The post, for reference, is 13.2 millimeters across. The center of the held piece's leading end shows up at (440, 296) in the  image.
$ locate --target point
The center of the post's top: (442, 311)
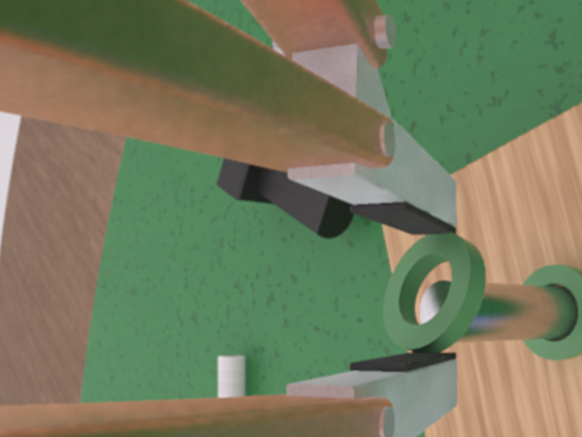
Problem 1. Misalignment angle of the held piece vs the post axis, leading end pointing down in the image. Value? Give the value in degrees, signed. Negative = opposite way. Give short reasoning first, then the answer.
Leading end at (440, 296)
10 mm back along its center line: (403, 278)
If it were straight, that would be at (404, 295)
The difference has a component of 16.6 px up in the image
At about 5.31 px/mm, that's 16.6 / 5.31 = 3.1 mm
Its tail end leans asin(3.1 / 10) = 18° that way, so its leading end points down in the image
Answer: 18
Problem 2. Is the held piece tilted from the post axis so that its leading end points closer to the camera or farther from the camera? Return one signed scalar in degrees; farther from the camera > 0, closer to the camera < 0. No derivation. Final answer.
-6
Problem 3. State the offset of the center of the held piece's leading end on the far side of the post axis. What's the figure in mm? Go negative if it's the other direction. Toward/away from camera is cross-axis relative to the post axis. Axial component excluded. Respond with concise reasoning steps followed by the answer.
Leading end at (440, 296), post at (442, 311)
Gap along the axis ≈ 5.5 mm
Pushed straight on, it lands at (459, 296)
Its miss has a component of 16.1 px closer to the camera
Scale that way ≈ 3.62 px/mm
Offset = 16.1 / 3.62 = 4.4 mm
Answer: -4.4
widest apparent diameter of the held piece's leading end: 123 px
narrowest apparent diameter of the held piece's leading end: 77 px
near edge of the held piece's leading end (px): (484, 294)
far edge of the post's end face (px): (420, 311)
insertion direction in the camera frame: [0.69, 0.00, 0.72]
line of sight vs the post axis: 42°
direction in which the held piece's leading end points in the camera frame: [0.72, 0.31, 0.62]
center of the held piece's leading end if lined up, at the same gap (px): (424, 311)
